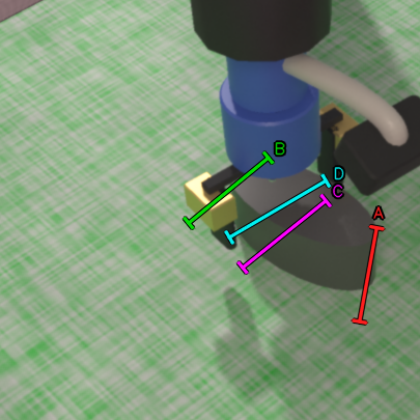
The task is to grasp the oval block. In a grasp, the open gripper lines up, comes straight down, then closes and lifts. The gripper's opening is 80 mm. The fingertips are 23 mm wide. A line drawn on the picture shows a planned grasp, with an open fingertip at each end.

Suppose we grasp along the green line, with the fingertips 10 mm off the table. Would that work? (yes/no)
no
